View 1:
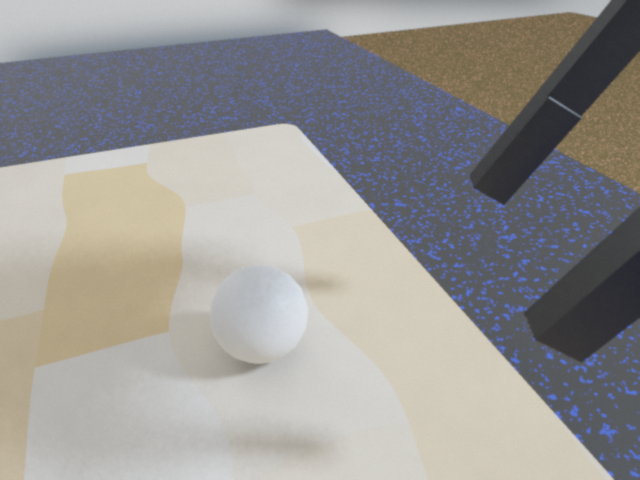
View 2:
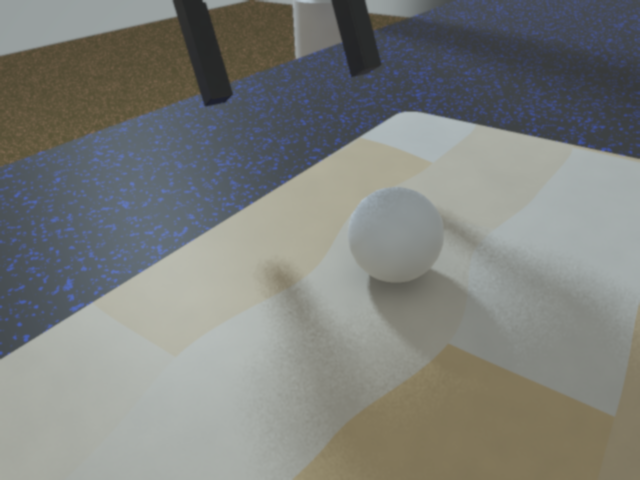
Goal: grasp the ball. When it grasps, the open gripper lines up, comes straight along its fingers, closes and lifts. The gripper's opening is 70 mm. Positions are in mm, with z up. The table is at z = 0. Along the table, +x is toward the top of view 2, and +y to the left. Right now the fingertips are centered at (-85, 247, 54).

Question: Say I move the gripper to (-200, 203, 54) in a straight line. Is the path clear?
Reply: Yes
